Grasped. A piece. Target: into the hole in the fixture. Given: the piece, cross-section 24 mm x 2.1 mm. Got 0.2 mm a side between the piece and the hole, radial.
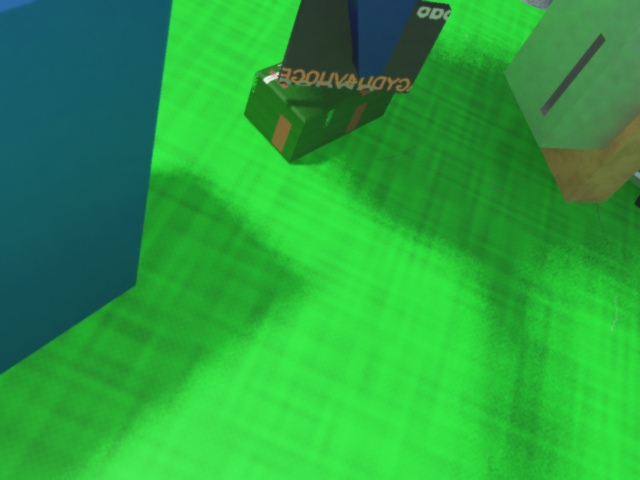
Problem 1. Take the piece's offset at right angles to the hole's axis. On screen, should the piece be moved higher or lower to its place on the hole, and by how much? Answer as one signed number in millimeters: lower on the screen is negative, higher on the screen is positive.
-2.3 mm
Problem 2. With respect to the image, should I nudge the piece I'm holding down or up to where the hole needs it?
down
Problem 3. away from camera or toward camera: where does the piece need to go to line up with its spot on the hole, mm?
toward camera, 6.1 mm
